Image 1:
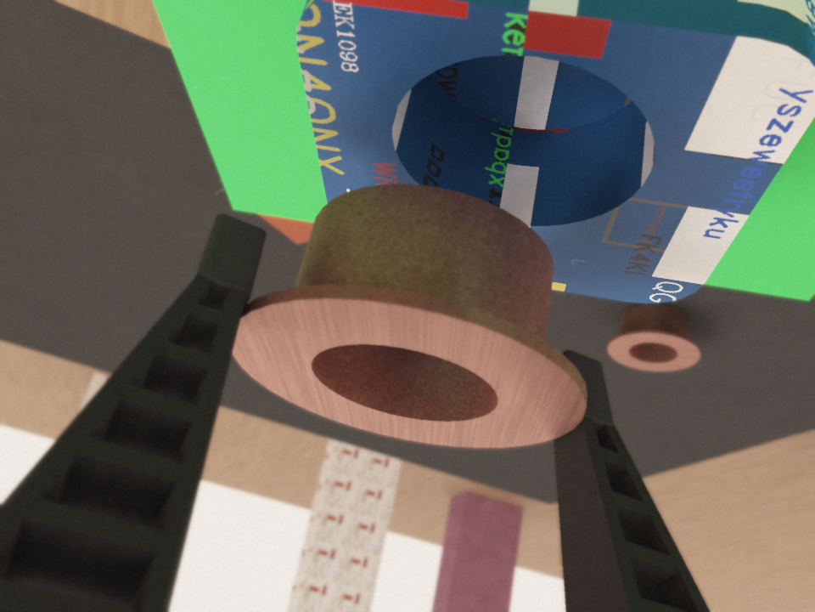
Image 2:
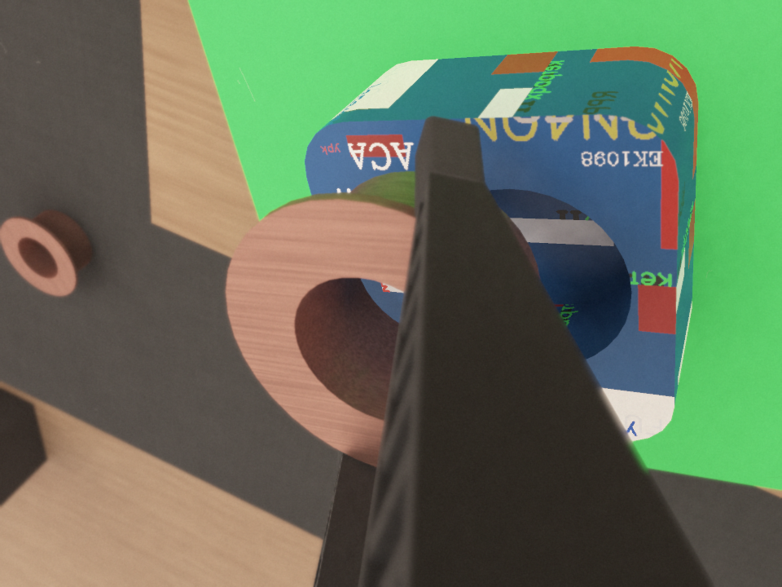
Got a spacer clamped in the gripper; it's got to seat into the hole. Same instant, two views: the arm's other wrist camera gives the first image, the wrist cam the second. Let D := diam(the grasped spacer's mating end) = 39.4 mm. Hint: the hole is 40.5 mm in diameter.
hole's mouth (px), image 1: x=519, y=152

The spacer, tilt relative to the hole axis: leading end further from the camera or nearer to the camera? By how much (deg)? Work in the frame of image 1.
0°
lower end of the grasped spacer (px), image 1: x=431, y=258
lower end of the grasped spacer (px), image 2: x=429, y=274
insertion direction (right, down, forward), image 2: [0.39, -0.56, 0.72]
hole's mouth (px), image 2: x=520, y=284
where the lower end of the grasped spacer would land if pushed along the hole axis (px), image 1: x=446, y=184

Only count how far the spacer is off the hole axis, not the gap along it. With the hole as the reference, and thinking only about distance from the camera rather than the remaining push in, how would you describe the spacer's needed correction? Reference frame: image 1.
Closer to the camera

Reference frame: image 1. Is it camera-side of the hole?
No.
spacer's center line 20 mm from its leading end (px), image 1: x=407, y=371
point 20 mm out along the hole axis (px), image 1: x=500, y=261
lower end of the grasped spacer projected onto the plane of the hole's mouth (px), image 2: x=456, y=231
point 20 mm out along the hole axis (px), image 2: x=489, y=349

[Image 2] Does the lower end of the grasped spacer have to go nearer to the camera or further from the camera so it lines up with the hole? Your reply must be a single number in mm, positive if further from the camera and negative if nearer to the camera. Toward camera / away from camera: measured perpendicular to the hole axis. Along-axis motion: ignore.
3.7
